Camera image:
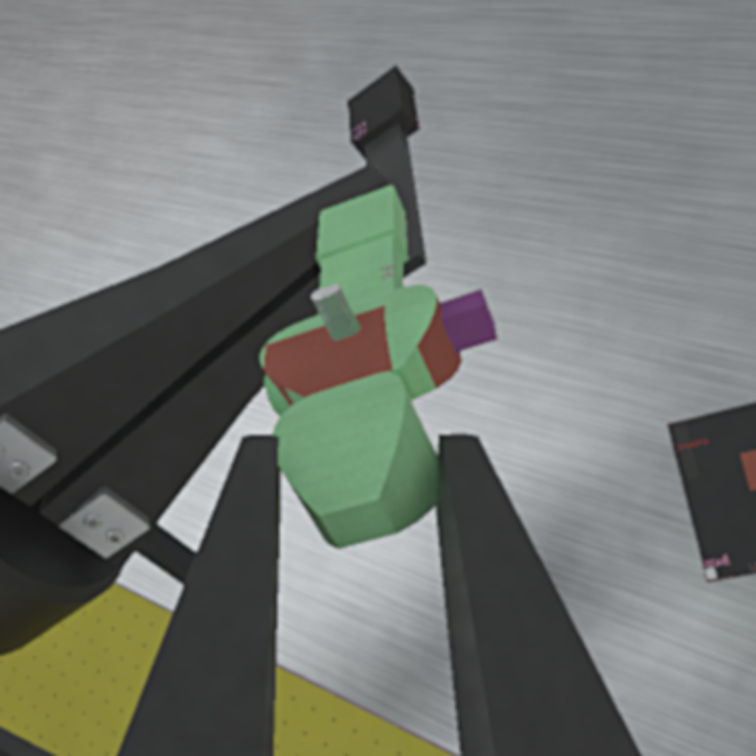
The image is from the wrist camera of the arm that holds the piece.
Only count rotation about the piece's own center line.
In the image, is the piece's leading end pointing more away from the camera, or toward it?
away

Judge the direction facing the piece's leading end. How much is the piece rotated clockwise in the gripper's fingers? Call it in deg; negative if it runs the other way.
+23

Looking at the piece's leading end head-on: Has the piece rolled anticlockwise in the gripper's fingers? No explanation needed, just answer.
no

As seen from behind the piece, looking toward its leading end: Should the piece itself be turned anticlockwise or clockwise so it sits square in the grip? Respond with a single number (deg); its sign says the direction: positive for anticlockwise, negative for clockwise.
-23

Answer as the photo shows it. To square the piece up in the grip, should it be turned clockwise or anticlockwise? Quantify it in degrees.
clockwise, 23°
